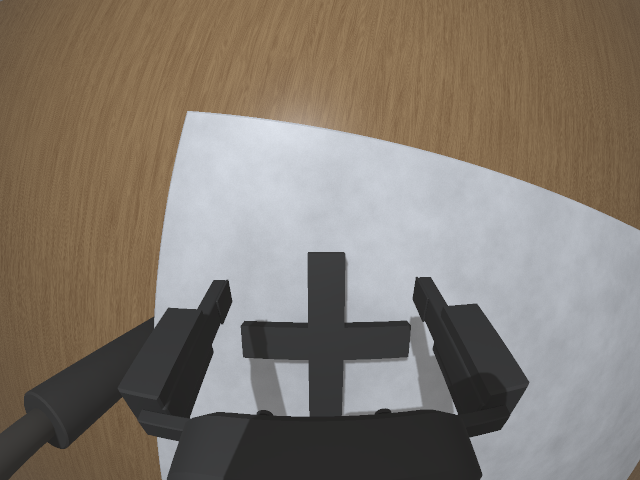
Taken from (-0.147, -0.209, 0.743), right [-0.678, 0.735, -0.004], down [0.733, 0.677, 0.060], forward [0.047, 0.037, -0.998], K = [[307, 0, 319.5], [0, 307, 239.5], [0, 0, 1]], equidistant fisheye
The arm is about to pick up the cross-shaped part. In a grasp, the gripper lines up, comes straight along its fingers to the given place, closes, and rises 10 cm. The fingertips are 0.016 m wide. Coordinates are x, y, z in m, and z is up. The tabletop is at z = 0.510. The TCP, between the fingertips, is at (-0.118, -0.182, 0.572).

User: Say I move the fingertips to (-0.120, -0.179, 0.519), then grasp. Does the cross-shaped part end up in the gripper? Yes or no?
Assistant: Yes
